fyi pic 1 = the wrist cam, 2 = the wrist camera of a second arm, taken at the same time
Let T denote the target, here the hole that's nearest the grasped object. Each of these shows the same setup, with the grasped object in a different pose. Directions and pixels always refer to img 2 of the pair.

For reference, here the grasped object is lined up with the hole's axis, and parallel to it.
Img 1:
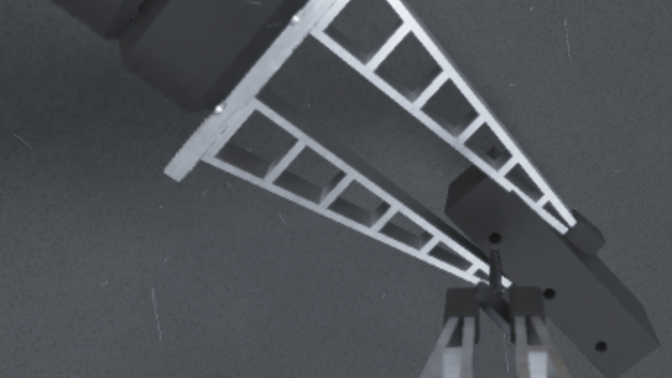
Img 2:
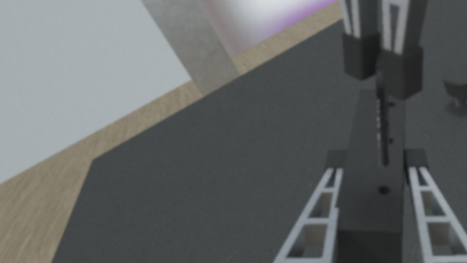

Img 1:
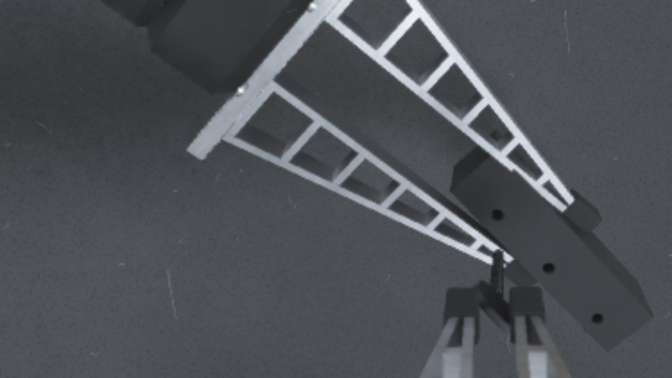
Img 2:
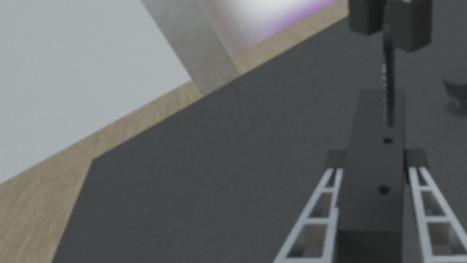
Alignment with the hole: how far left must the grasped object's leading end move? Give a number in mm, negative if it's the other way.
2
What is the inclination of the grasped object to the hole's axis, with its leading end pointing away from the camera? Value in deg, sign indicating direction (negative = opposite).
2
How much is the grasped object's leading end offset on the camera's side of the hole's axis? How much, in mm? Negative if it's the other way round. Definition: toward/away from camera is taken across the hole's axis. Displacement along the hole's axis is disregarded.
-2
